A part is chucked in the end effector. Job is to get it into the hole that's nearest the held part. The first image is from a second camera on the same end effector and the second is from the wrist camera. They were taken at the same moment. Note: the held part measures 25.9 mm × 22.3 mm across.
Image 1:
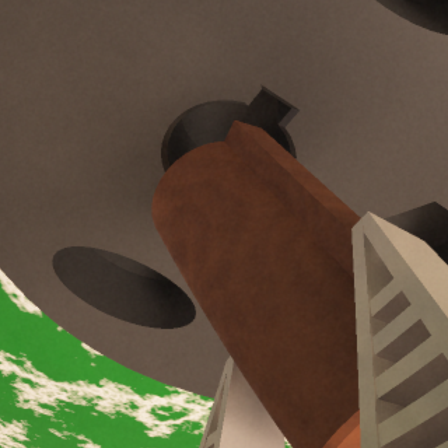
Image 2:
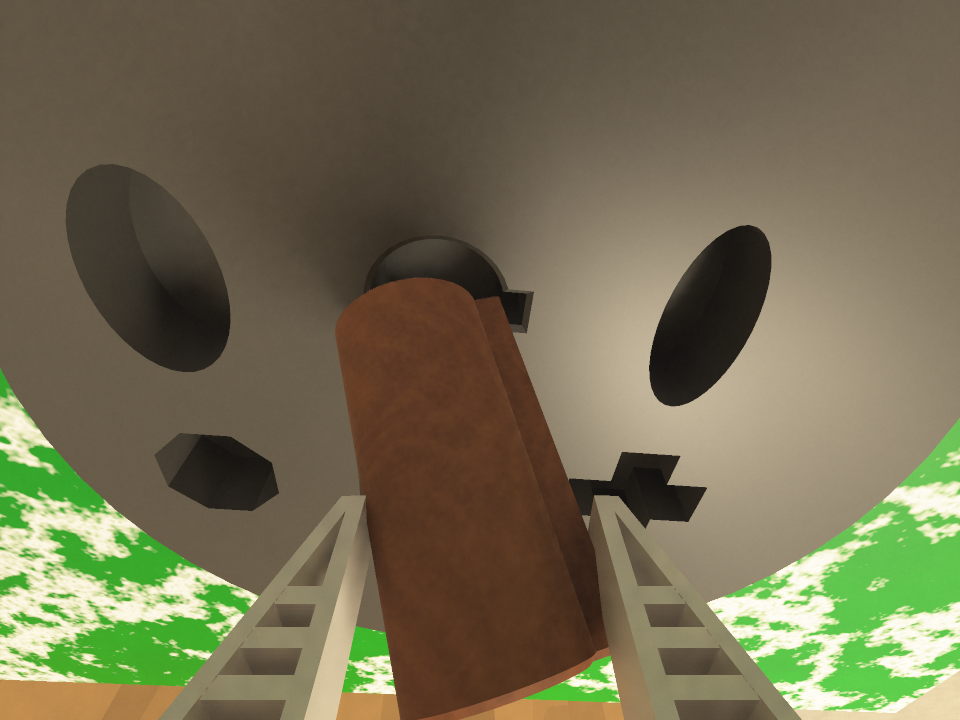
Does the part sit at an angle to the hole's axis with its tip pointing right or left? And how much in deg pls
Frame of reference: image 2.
left, 21.8°
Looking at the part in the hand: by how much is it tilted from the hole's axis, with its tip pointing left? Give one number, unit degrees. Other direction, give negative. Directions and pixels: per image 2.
+21.8
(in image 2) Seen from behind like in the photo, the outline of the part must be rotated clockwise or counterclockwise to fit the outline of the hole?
clockwise
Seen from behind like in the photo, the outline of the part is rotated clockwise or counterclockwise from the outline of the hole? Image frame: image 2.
counterclockwise
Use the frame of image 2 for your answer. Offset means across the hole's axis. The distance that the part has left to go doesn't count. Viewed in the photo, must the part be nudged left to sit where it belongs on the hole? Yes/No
No
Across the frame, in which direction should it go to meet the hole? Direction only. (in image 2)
right
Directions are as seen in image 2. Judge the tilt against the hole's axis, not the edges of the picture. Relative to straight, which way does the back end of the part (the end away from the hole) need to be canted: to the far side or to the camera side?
Camera side
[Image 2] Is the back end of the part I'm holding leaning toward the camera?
No.
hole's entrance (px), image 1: (228, 160)
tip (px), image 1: (210, 196)
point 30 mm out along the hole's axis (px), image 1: (211, 288)
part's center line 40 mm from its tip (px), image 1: (344, 364)
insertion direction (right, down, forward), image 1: [-0.06, -0.56, 0.82]
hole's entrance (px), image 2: (436, 305)
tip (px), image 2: (406, 321)
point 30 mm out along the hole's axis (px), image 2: (417, 430)
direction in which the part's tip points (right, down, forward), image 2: [-0.28, -0.84, 0.47]
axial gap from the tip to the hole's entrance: 6.3 mm
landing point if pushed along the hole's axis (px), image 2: (411, 301)
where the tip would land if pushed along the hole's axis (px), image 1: (214, 174)
